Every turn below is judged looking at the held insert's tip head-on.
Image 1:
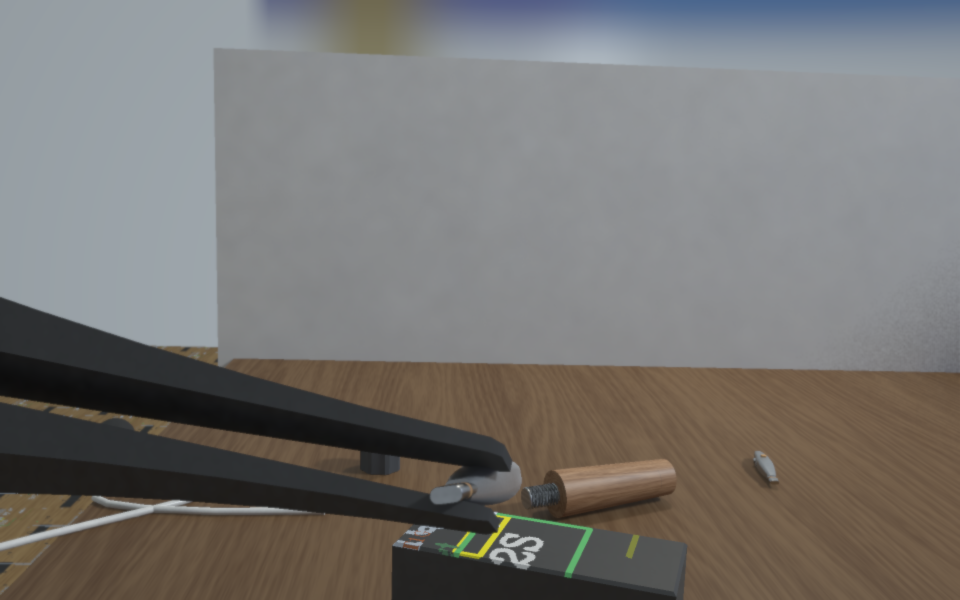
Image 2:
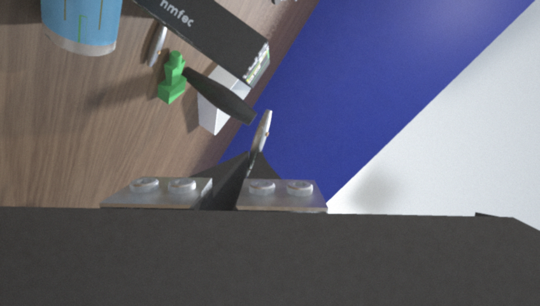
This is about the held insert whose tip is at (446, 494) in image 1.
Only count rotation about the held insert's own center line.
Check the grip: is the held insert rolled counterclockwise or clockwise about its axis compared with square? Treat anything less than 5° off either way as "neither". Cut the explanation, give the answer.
counterclockwise
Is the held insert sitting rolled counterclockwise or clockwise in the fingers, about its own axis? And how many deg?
counterclockwise, 17°
